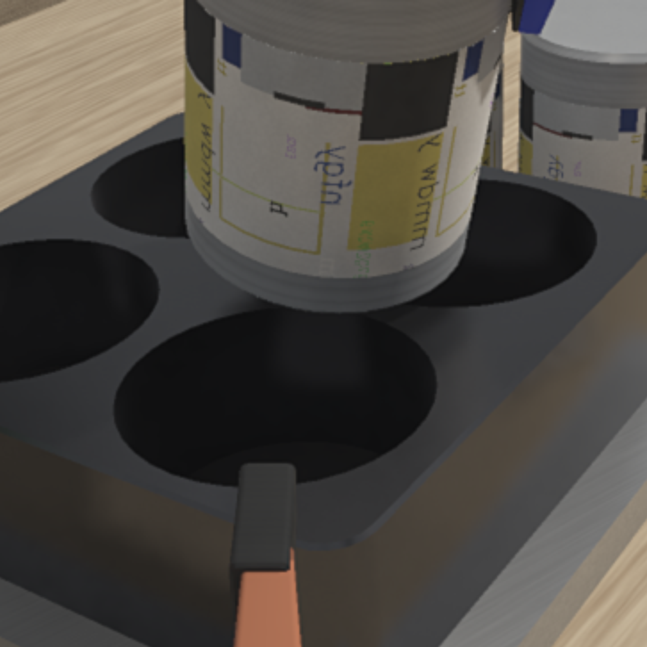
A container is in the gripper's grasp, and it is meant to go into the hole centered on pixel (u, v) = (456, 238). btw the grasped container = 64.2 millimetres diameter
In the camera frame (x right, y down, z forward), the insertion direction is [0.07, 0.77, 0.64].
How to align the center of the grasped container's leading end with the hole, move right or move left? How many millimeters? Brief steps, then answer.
Leading end at (326, 227), hole at (456, 238)
Gap along the axis ≈ 10.1 mm
Pushed straight in, it lands at (329, 267)
Its miss has a component of 128.7 px left
Scale that way ≈ 4.21 px/mm
Offset = 128.7 / 4.21 = 30.6 mm
Final answer: 30.6 mm right
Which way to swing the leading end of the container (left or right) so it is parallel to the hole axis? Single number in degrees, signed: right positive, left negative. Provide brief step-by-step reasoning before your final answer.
Leading end at (326, 227)
50 mm back along its center line: (345, 22)
If it were straight, that would be at (307, 4)
The difference has a component of 37.5 px right
At about 4.91 px/mm, that's 37.5 / 4.91 = 7.6 mm
Its top leans asin(7.6 / 50) = 9° that way, so its leading end points left
Final answer: 9
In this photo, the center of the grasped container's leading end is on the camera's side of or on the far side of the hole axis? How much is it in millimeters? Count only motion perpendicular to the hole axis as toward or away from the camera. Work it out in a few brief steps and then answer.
Leading end at (326, 227), hole at (456, 238)
Gap along the axis ≈ 10.1 mm
Pushed straight in, it lands at (329, 267)
Its miss has a component of 22.1 px towards the camera
Scale that way ≈ 1.97 px/mm
Offset = 22.1 / 1.97 = 11.2 mm
Final answer: 11.2 mm to the camera's side
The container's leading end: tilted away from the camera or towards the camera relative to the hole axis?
Away
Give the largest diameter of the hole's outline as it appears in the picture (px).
278
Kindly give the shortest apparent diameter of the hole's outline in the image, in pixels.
128
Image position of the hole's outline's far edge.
(449, 179)
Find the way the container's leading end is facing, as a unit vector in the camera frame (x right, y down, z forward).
[-0.09, 0.64, 0.76]
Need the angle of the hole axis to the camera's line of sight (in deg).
63
